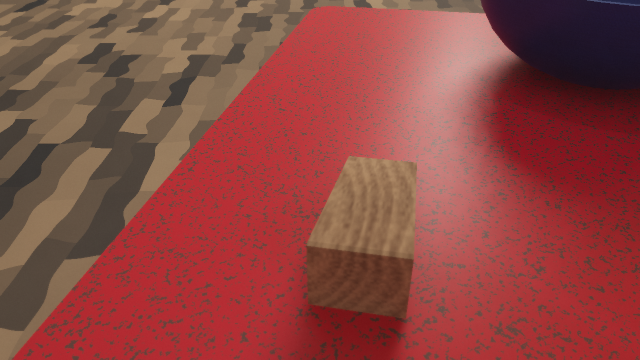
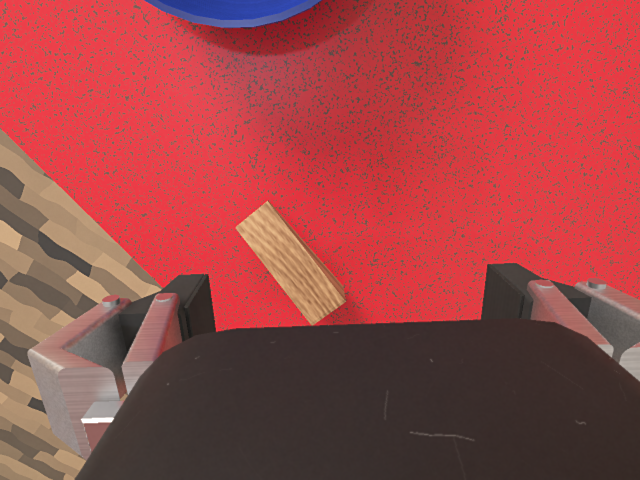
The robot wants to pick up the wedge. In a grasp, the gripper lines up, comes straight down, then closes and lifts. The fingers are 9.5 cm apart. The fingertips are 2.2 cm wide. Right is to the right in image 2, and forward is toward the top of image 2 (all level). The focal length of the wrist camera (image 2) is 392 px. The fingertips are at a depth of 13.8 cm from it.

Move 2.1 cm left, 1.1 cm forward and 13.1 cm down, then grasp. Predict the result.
A finger catches its edge, and pushes it aside.
